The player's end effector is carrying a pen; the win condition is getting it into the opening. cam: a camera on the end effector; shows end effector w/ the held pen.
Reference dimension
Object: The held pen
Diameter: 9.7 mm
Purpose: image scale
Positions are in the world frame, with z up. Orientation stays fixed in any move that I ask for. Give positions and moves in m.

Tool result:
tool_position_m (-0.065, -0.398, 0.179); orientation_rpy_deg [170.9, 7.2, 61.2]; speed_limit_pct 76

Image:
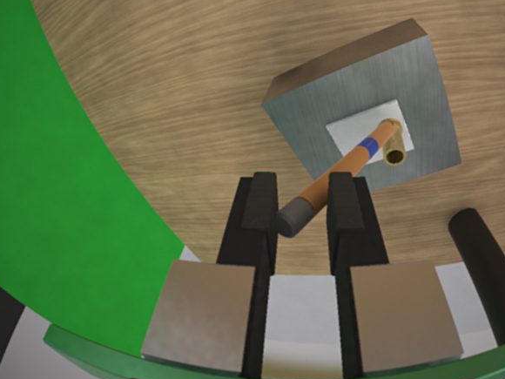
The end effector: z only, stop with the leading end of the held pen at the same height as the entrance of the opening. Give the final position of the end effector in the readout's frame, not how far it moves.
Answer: (-0.065, -0.398, 0.179)
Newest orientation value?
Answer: [170.9, 7.2, 61.2]
